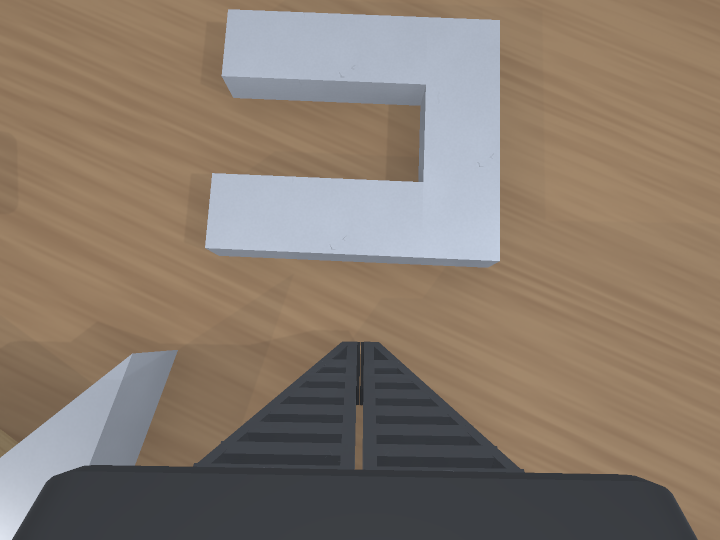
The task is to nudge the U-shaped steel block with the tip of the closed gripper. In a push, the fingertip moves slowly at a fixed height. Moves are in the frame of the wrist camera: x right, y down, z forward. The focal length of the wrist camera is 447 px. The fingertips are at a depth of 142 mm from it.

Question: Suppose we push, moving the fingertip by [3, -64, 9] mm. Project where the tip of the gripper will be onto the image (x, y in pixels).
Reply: [368, 155]

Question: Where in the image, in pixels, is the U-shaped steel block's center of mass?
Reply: [373, 139]

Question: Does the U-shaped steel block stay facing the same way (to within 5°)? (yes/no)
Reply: yes
